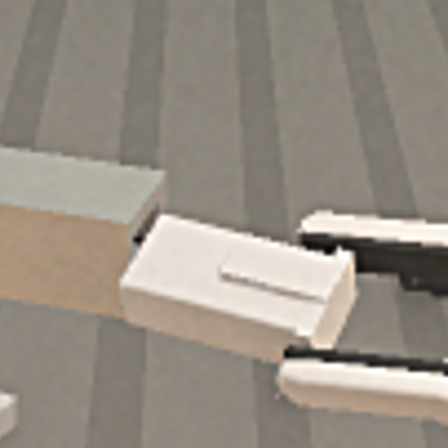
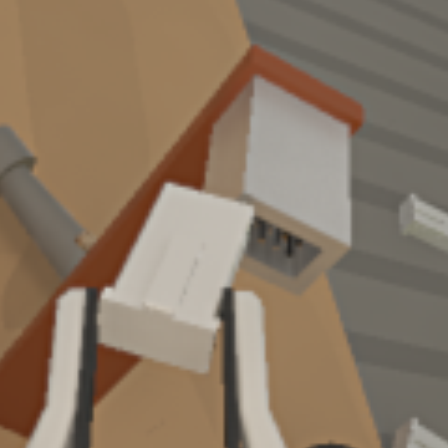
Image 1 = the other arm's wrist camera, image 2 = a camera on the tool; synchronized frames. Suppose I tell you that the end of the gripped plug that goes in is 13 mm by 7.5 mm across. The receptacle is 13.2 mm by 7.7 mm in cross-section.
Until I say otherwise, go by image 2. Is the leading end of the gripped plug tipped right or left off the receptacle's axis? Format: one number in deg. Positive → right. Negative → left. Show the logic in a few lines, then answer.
Leading end at [206, 213]
20 mm back along its center line: [167, 305]
If it were straight, that would be at [191, 317]
The difference has a component of 24.7 px left
At about 7.94 px/mm, that's 24.7 / 7.94 = 3.1 mm
Its tail end leans asin(3.1 / 20) = 9° that way, so its leading end points right
Answer: 9

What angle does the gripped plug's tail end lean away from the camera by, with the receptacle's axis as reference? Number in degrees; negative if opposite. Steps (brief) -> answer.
Leading end at [206, 213]
20 mm back along its center line: [167, 305]
If it were straight, that would be at [191, 317]
The difference has a component of 7.5 px towards the camera
At about 5.23 px/mm, that's 7.5 / 5.23 = 1.4 mm
Its tail end leans asin(1.4 / 20) = 4° that way, so its leading end points away from the camera
Answer: -4

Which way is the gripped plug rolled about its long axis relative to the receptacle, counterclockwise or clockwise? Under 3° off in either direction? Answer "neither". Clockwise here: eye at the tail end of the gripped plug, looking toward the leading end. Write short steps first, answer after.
Across its leading end, its midline runs from [162, 201] to [250, 225]
Matched to the receptacle, that would run from [168, 188] to [244, 238]
So it's rolled about 23° counterclockwise
Answer: Counterclockwise

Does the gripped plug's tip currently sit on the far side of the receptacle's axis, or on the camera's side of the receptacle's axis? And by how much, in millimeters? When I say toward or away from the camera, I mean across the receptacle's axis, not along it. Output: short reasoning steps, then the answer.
Image 2: leading end at [206, 213], receptacle at [272, 246]
Image 1: leading end at [143, 267], receptacle at [146, 243]
Let g be the gap along the axis, d the offset away from image 2's camera, and s the offset to the right in image 2
s ≈ -10.0 mm
In image 2 it looks -4.1 mm out along the axis: 0.69 g + 0.72 d + 0.03 s = -4.1
In image 1 it looks 0.1 mm out along the axis: 0.97 g + 0.18 d + 0.14 s = 0.1
Solving: g = 3.1 mm, d = -8.2 mm
Answer: 8.2 mm to the camera's side

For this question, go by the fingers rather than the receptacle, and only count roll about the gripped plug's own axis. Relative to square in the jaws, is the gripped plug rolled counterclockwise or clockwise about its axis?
Clockwise
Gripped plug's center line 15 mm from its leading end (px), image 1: [251, 295]
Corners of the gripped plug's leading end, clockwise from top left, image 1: [160, 211], [167, 252], [124, 324], [117, 283]
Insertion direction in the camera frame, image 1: [-0.97, -0.12, 0.23]
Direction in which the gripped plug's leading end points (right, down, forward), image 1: [-0.91, -0.17, 0.38]
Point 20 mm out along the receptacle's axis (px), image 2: [265, 348]
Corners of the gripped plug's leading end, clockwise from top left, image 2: [165, 180], [255, 205], [246, 245], [158, 221]
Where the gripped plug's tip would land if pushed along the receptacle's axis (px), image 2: [208, 199]
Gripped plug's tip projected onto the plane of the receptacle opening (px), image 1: [120, 263]

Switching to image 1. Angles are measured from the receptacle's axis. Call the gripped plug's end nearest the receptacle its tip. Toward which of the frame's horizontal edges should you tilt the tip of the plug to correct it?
Toward the bottom edge

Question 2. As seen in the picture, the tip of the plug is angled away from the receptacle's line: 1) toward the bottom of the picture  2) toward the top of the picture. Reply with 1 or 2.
2

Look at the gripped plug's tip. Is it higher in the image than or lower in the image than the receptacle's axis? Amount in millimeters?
3.1 mm lower

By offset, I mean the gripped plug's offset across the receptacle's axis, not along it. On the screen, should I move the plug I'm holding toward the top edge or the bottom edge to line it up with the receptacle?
top
